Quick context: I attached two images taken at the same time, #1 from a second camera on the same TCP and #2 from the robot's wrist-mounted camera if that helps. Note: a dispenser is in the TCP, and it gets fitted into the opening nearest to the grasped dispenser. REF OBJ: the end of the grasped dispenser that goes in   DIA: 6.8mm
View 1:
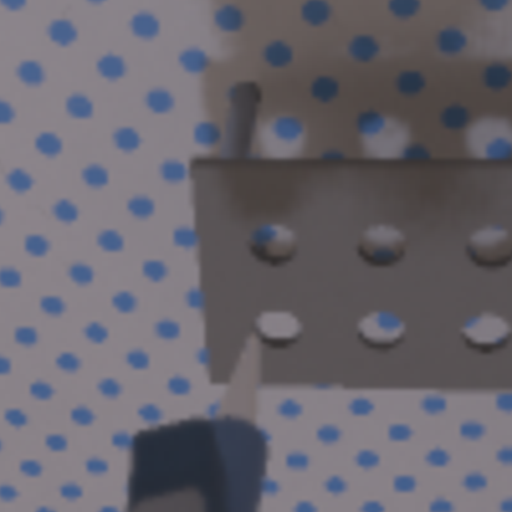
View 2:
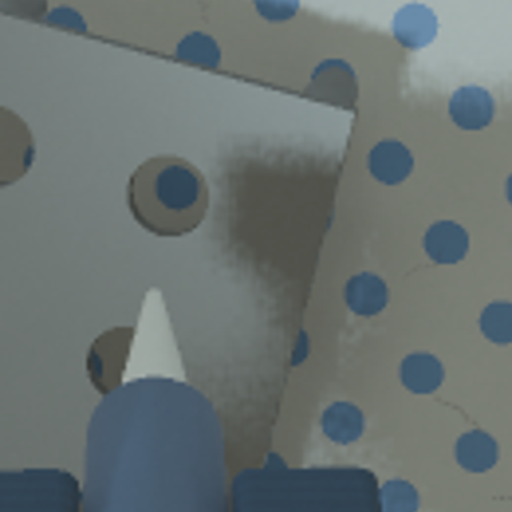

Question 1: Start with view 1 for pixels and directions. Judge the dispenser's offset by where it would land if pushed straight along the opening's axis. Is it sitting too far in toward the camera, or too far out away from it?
Too far in toward the camera
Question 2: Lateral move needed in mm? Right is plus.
1 mm
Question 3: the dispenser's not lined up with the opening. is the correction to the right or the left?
to the right
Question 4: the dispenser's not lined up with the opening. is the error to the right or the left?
to the left
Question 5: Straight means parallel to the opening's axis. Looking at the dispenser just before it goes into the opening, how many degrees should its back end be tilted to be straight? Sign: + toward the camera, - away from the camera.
-13°
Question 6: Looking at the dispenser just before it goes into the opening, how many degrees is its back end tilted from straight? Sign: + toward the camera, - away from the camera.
+13°
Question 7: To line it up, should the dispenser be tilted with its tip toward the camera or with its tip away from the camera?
Tilt it 13° with its tip toward the camera.
